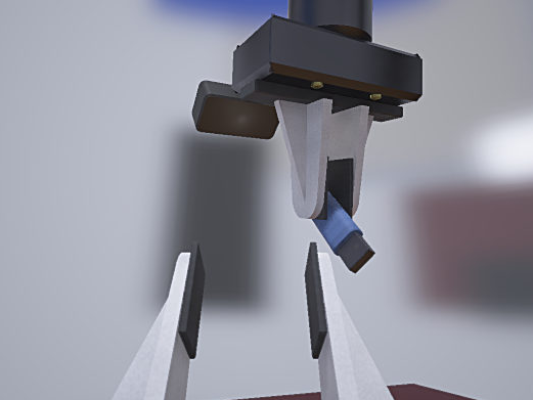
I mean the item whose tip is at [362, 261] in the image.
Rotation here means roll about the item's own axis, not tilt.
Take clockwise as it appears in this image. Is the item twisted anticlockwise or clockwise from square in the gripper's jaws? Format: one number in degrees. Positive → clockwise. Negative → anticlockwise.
26

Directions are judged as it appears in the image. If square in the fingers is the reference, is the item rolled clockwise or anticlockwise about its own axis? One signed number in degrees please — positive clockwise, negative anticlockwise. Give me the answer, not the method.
26

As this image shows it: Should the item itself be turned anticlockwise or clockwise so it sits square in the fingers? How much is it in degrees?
26° anticlockwise
